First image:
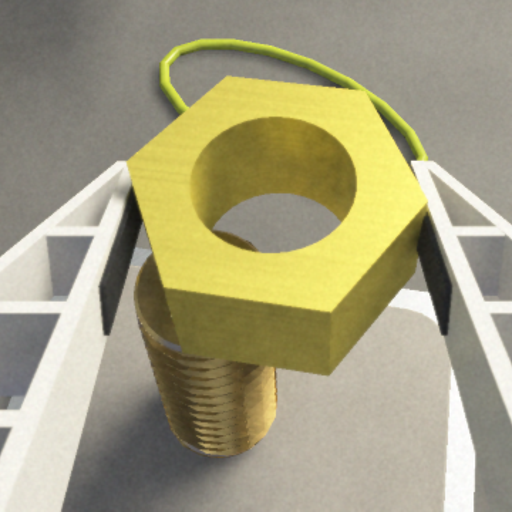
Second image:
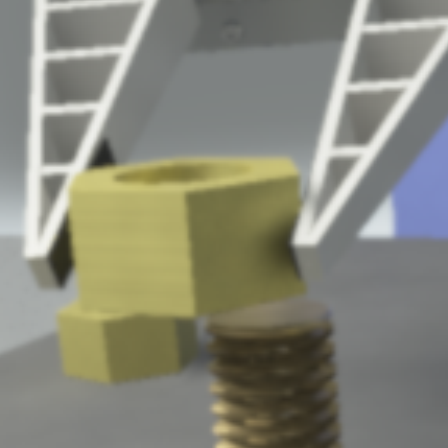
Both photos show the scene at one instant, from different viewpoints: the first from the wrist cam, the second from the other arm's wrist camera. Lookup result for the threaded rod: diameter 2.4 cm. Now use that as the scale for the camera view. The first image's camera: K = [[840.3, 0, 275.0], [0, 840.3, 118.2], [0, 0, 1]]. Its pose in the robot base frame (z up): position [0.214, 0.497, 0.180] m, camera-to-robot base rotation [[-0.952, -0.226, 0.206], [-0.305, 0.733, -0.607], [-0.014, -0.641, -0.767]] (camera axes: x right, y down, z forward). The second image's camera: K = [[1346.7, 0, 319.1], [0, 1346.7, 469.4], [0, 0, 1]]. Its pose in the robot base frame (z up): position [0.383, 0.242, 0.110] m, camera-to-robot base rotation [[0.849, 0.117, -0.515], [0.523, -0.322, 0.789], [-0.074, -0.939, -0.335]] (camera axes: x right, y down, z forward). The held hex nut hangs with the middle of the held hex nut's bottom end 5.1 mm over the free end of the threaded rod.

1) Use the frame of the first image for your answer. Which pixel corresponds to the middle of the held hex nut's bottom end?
(278, 254)

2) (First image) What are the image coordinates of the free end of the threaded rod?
(202, 286)

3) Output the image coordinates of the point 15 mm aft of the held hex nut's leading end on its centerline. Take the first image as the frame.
(274, 201)

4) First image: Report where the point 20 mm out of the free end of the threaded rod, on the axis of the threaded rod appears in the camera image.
(192, 220)

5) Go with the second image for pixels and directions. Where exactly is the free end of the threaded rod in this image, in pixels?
(268, 312)

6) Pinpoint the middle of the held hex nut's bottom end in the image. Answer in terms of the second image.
(193, 289)

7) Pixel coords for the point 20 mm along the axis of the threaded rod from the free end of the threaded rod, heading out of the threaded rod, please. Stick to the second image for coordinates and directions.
(258, 200)

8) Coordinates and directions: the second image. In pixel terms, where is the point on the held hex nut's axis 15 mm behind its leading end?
(186, 204)

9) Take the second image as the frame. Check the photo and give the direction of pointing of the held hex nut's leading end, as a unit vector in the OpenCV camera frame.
[0.05, 0.94, 0.34]

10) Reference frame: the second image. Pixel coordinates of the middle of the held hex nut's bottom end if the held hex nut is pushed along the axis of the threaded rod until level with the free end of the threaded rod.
(196, 317)

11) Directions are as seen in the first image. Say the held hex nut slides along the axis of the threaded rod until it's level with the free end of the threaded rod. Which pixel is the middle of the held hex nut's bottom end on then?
(278, 270)

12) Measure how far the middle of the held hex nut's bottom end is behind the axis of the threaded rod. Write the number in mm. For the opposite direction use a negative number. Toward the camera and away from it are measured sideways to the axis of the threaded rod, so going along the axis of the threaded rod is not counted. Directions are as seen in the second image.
1.1

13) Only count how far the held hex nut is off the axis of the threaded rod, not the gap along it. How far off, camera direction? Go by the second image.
1.1 mm too far from the camera.

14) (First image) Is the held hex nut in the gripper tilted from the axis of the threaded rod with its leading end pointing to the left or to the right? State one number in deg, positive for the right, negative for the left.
1
